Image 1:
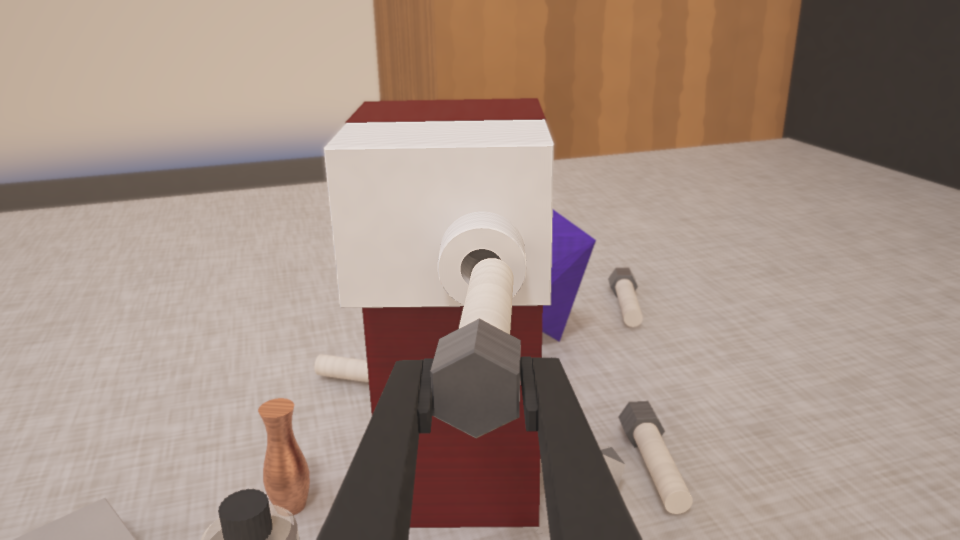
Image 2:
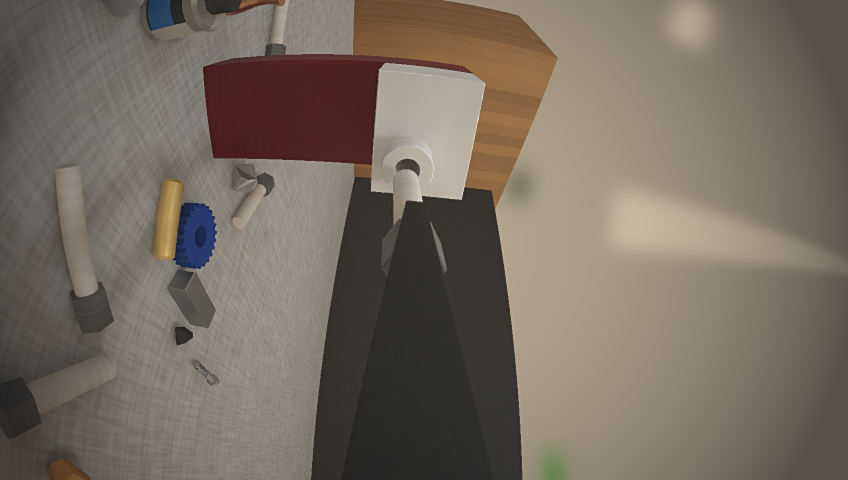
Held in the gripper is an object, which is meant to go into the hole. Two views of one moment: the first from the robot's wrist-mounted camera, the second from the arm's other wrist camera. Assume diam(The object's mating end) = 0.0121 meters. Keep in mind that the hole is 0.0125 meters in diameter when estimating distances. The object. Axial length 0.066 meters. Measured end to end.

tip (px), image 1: [492, 278]
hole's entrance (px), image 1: [482, 269]
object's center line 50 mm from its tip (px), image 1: [480, 359]
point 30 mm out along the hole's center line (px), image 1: [481, 315]
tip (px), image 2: [405, 181]
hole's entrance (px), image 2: [407, 170]
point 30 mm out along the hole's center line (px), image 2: [406, 201]
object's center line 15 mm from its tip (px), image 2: [407, 194]
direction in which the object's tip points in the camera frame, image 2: [-0.08, -0.56, 0.82]
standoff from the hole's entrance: 0.60 cm
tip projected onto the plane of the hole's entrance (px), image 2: [405, 175]
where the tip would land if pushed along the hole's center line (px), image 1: [492, 270]

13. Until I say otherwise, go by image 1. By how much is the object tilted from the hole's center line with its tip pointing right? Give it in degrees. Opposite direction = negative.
3

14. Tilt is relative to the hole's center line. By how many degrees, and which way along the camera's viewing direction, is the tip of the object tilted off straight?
3° away from the camera

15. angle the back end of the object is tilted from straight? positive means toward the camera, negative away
+3°

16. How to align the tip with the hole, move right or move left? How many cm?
left, 0.29 cm

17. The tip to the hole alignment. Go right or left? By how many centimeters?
left, 0.29 cm

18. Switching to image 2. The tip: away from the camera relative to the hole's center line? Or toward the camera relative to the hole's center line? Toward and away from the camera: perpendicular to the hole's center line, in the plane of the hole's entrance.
away

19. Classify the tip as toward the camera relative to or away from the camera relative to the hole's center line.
away
